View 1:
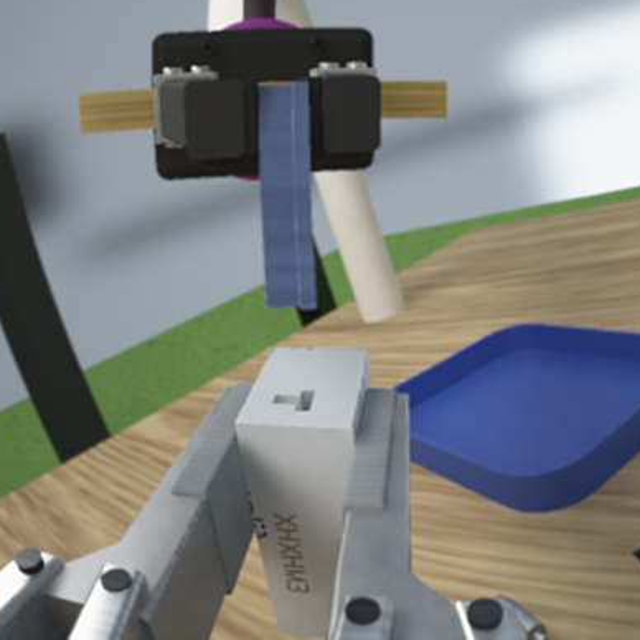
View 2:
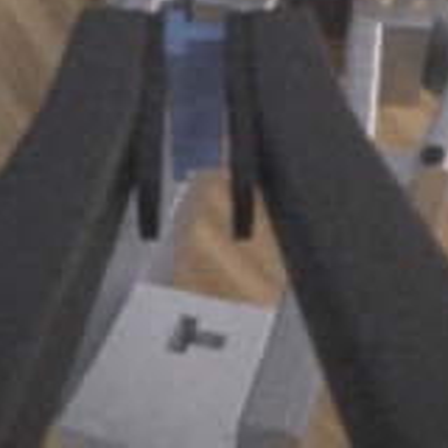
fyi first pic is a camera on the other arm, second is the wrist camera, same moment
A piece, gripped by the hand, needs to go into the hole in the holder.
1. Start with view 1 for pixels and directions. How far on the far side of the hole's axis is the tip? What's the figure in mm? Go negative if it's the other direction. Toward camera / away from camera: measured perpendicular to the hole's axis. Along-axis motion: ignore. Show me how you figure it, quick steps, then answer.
View 1: tip at (290, 305), hole at (293, 399)
View 2: tip at (198, 163), hole at (199, 337)
Let g be the gap along the axis, d the offset away from view 1's camera, and s the offset to the right in view 1
s ≈ 1.1 mm
In view 1 it looks 14.4 mm out along the axis: 0.86 g + 0.51 d = 14.4
In view 2 it looks 28.7 mm out along the axis: 0.51 g - 0.86 d + 0.02 s = 28.7
Solving: g = 27.0 mm, d = -17.3 mm
So: -17.3
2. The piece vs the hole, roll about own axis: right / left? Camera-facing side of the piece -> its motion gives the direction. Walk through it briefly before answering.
Across its tip, its midline runs from (266, 307) to (314, 303)
Matched to the hole, that would run from (267, 305) to (313, 305)
So it's rolled about 17° right
So: Right
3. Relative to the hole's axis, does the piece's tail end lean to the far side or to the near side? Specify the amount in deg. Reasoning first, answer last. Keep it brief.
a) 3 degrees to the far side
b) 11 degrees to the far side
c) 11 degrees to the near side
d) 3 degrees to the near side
If it were straight, the piece would be seen about 68° from end-on
It's seen about 79° from end-on
Its tail end leans 79 - 68 = 11° to the far side, so its tip points to the near side
So: b
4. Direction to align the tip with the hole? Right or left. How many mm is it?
1.1 mm left
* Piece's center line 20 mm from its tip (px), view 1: (284, 174)
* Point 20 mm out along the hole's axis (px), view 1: (283, 305)
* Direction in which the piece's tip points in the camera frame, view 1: [0.03, 1.00, 0.06]
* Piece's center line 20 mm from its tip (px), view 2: (197, 90)
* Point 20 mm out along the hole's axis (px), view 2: (200, 272)
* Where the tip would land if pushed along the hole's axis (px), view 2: (197, 259)
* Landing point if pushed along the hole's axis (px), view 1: (304, 449)
